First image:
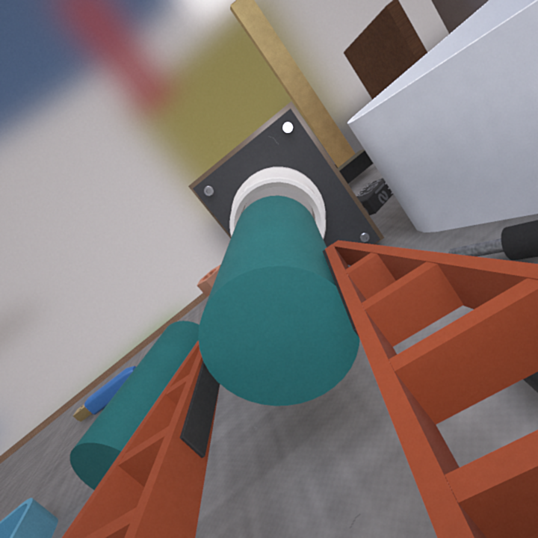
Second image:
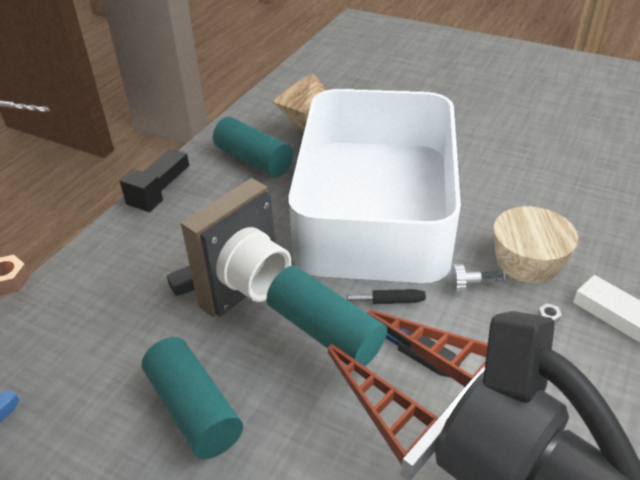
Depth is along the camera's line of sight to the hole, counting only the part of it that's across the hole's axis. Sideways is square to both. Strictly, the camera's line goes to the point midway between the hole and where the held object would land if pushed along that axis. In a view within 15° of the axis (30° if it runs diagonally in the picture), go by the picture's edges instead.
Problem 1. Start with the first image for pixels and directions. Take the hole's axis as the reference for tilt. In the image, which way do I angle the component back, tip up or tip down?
Tip down
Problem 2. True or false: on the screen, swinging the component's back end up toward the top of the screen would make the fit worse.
False
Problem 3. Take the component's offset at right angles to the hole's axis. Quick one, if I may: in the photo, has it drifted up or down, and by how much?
Down, 1 mm
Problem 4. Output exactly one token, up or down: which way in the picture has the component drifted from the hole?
down
